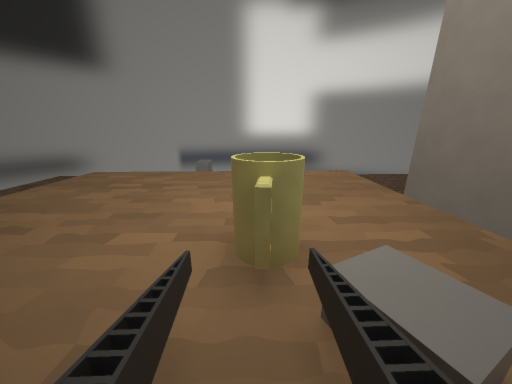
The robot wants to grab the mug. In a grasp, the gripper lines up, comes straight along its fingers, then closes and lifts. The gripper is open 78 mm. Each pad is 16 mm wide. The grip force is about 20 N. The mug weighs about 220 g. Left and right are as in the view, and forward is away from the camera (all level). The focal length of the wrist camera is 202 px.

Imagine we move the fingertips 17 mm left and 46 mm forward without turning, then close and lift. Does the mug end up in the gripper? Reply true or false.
true

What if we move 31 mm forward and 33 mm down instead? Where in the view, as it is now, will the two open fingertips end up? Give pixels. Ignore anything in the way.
[205, 270] and [296, 268]

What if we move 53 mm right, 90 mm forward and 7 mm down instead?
[265, 215] and [336, 214]
